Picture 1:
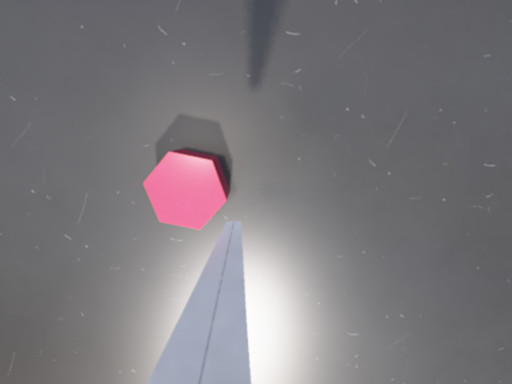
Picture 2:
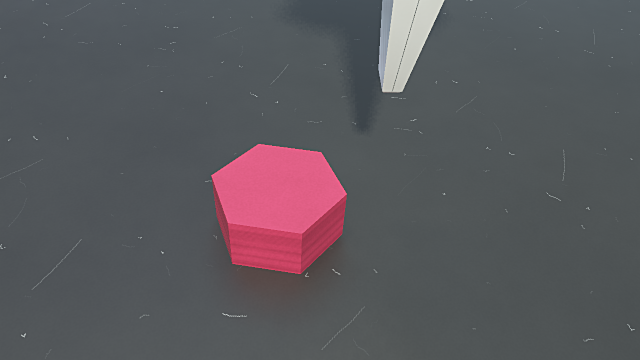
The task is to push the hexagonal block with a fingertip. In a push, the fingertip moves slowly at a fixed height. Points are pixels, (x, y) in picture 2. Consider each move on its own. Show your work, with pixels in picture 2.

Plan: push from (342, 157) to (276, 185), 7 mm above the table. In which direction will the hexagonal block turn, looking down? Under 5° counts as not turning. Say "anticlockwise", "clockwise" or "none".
Center of mass: (278, 205)
Looking along the push, its line passes 13 mm right of the center of mass.
Pushing on the right turns it counterclockwise.
Answer: anticlockwise

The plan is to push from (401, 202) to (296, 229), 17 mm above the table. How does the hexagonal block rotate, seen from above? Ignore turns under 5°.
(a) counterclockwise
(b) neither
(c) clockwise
Center of mass: (278, 205)
Looking along the push, its line passes 19 mm left of the center of mass.
Pushing on the left turns it clockwise.
Answer: c
